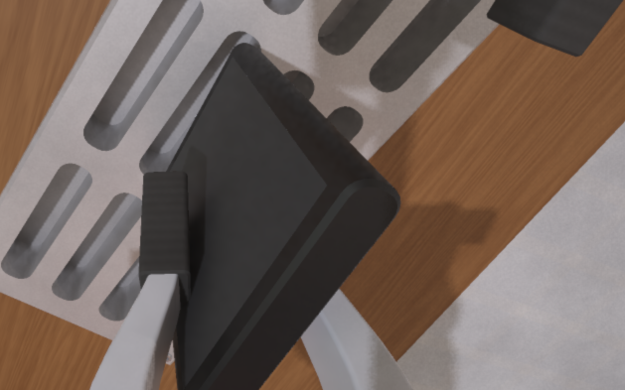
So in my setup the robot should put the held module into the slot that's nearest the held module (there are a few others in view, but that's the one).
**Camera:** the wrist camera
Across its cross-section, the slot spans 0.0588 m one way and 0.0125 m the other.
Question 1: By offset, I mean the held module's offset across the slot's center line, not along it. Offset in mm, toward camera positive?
-1.9 mm
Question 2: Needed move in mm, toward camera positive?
1.9 mm
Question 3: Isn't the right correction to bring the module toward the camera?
Yes
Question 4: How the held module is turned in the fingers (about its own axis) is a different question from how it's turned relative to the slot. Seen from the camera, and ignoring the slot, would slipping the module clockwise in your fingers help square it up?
No
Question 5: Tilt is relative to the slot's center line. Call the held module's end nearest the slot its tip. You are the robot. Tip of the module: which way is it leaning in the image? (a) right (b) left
b
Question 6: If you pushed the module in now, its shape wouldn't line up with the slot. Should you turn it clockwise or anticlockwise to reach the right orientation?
Turn it clockwise.
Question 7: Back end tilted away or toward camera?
toward
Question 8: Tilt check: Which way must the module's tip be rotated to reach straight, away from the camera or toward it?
The tip must be rotated 3° toward the camera.
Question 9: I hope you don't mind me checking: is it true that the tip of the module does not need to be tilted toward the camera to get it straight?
No
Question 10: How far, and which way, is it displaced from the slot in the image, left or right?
2.8 mm right
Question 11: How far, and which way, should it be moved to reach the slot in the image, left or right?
2.8 mm left
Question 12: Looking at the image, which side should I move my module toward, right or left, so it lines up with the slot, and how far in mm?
Left, 2.8 mm
